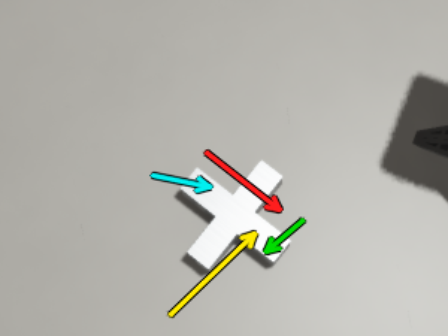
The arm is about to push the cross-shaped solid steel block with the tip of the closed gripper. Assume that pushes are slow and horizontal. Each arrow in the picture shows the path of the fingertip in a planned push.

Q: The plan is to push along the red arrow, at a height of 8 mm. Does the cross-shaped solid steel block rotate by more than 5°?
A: Yes.

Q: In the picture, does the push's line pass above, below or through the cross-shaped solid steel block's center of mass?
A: Above it

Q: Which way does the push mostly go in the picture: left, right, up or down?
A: right

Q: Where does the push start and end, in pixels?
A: From (206, 152) to (279, 209)
